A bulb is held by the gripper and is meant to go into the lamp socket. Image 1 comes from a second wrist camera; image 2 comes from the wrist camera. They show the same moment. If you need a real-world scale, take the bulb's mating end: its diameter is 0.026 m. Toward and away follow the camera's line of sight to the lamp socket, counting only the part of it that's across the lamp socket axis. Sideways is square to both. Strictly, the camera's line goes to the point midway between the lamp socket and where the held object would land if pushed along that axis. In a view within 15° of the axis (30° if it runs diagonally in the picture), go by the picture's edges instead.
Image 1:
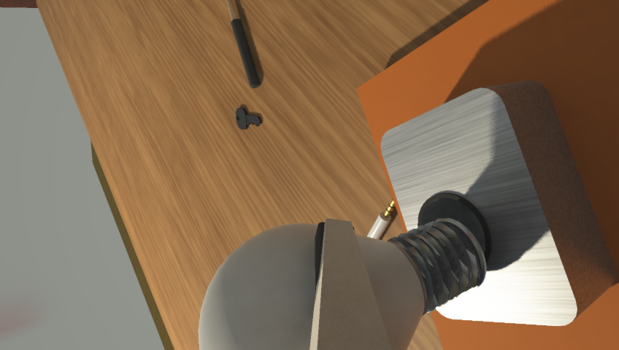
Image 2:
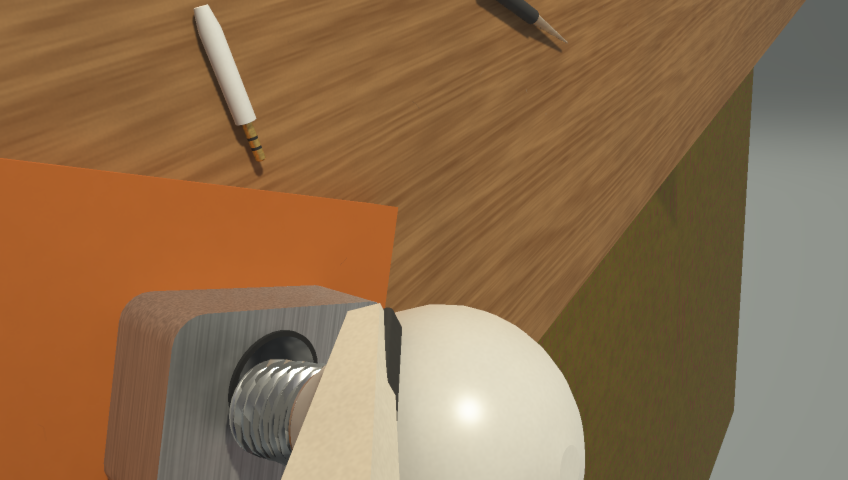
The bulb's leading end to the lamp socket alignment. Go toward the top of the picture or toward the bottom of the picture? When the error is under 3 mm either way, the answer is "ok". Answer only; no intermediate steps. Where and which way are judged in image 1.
Up
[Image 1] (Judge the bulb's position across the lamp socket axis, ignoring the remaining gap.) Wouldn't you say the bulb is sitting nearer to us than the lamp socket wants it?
Yes
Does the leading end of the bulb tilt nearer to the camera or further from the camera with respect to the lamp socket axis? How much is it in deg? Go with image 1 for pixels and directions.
Nearer, 11°
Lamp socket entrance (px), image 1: (450, 234)
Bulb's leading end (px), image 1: (458, 252)
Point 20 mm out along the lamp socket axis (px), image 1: (413, 252)
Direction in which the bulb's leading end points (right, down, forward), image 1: [0.88, -0.26, 0.39]
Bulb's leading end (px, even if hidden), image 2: (269, 406)
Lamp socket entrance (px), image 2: (277, 382)
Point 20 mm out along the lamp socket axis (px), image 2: (324, 405)
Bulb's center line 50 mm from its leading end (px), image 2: (409, 435)
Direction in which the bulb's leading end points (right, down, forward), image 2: [-0.78, 0.06, 0.62]
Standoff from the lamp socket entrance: 4.6 mm
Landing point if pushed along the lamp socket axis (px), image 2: (258, 401)
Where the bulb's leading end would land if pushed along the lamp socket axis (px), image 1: (466, 248)
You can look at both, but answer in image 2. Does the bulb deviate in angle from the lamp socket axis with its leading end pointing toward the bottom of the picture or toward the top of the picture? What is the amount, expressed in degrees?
Down, 9°
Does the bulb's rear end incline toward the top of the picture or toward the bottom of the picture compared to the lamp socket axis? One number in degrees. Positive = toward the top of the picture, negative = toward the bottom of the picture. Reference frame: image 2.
9
